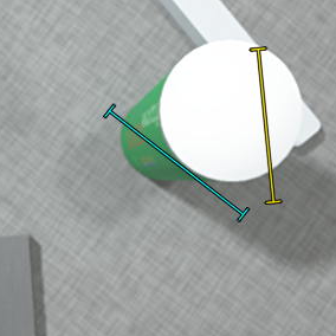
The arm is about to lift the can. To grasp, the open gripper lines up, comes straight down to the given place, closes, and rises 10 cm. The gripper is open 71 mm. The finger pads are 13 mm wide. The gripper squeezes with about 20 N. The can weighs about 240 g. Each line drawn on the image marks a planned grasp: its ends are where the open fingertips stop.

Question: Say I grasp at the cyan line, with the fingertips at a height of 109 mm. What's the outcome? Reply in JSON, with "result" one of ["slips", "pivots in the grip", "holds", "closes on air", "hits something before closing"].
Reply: {"result": "slips"}
